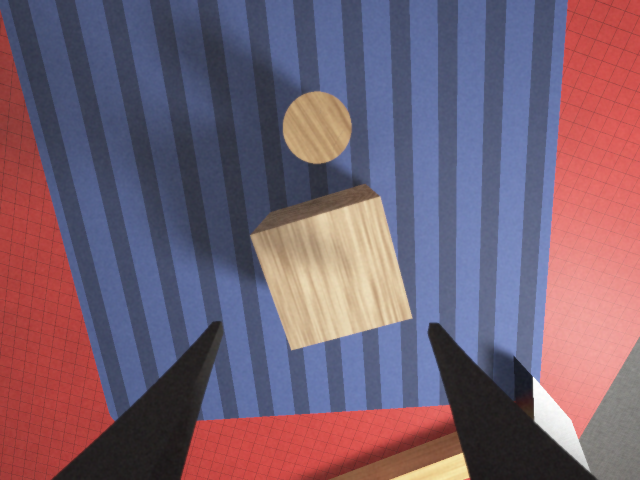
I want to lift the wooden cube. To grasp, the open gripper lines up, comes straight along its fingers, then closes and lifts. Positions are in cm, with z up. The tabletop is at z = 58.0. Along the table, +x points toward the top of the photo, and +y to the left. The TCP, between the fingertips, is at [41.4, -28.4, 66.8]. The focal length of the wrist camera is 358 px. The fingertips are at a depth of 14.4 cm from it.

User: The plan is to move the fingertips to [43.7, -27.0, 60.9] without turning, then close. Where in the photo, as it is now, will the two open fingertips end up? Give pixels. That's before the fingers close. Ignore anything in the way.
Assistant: [223, 236] and [374, 236]

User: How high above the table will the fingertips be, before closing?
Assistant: 2.9 cm

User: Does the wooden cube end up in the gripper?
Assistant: No

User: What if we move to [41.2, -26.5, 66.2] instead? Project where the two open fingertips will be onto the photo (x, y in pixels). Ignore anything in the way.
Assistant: [182, 322] and [377, 323]

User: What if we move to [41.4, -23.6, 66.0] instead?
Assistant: [116, 316] and [309, 317]

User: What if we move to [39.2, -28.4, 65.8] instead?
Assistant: [233, 359] and [419, 361]

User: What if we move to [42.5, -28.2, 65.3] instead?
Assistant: [227, 287] and [417, 287]
